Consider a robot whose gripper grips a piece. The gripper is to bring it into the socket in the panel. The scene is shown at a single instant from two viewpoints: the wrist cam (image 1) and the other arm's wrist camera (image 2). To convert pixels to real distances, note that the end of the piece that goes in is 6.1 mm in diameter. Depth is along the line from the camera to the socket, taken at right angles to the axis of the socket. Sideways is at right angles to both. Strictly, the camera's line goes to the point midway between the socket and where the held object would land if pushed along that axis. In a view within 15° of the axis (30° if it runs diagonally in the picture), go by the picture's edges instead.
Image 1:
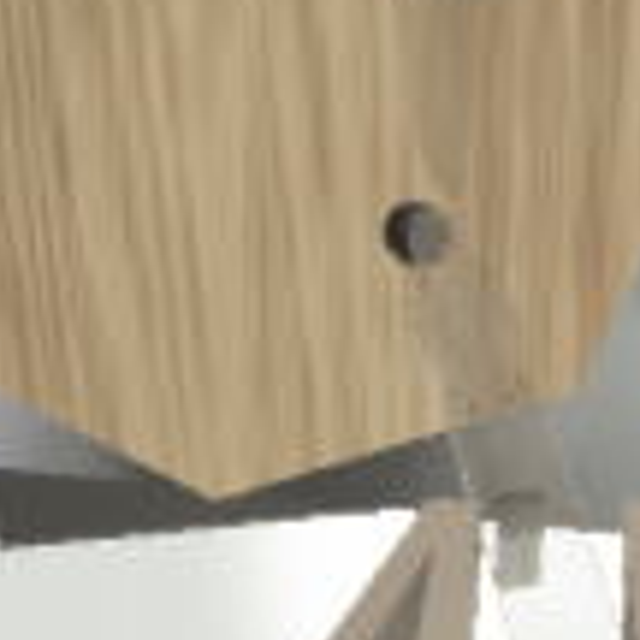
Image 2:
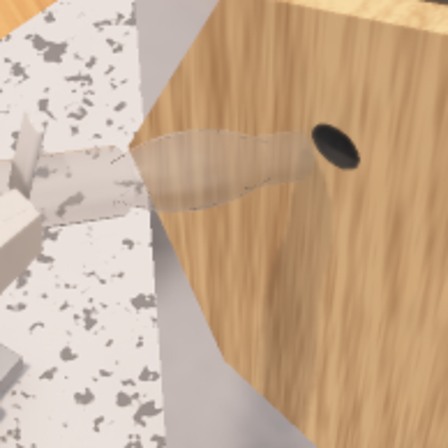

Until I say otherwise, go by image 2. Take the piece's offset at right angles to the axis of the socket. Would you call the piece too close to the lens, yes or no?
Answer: No
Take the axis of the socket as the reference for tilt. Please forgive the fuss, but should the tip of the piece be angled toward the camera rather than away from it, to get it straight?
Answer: Yes
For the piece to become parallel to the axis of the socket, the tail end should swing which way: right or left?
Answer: right
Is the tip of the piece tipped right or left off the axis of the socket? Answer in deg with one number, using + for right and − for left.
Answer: 31.5
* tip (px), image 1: (437, 231)
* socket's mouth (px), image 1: (416, 234)
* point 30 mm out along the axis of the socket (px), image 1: (305, 332)
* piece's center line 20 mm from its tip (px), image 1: (477, 357)
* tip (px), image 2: (301, 155)
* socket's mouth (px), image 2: (335, 147)
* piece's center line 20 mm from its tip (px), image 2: (157, 175)
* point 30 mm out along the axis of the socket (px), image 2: (182, 312)
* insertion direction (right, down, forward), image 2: [0.60, -0.68, 0.43]
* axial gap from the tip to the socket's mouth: 0.3 cm
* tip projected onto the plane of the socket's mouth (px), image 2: (314, 141)
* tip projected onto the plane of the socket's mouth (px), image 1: (445, 224)
